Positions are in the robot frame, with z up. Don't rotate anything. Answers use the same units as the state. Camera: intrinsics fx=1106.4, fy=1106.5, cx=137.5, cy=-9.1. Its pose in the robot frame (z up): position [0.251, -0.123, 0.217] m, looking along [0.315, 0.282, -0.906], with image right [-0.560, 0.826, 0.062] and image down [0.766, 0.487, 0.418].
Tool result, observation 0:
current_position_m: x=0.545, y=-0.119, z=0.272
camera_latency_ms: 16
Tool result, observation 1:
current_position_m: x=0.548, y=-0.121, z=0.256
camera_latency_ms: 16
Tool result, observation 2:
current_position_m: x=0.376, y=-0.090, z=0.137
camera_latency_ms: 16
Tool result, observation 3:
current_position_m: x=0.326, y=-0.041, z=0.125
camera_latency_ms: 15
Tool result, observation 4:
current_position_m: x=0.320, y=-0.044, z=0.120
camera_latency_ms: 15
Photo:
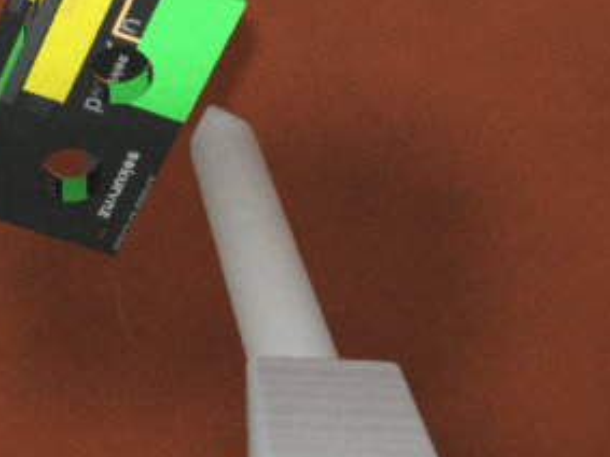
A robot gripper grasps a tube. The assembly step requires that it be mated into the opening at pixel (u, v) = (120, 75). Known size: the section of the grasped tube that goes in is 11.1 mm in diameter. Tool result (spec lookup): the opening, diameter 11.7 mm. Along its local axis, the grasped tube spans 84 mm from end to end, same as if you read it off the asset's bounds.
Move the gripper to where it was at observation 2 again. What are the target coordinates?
x=0.376, y=-0.090, z=0.137
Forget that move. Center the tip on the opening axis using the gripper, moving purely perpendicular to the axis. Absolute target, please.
x=0.325, y=-0.059, z=0.120
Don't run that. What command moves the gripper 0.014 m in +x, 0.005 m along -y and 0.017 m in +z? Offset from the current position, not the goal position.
x=0.014, y=-0.005, z=0.017
